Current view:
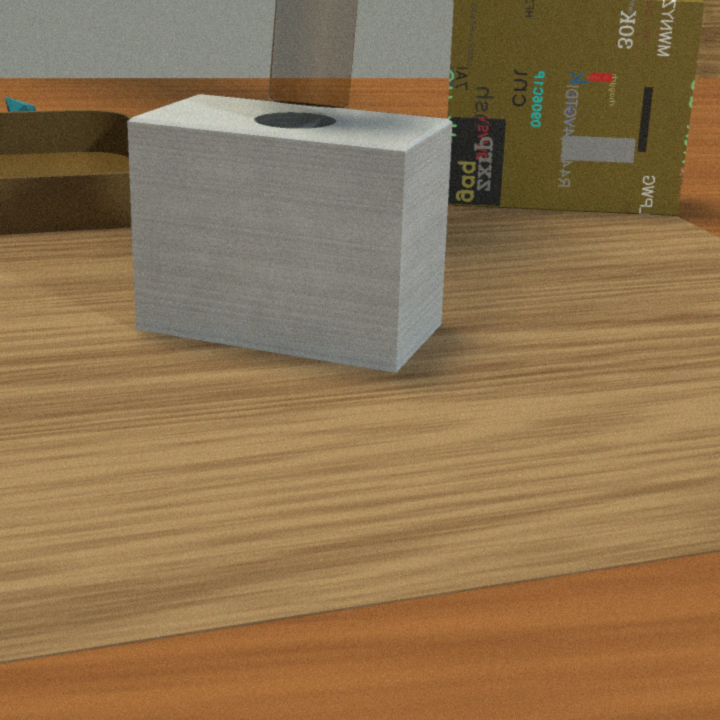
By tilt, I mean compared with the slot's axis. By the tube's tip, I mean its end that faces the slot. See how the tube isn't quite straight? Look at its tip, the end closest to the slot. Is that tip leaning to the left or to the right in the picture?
Left

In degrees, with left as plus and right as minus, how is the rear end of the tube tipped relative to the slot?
-4°

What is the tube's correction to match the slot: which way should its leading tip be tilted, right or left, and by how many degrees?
Right, 4 degrees

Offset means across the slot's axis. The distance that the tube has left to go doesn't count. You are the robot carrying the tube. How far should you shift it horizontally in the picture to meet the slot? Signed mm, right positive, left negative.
-3.6 mm

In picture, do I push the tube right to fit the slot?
No

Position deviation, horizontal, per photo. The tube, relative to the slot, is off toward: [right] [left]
Right

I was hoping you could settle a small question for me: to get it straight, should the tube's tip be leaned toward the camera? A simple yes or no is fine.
No
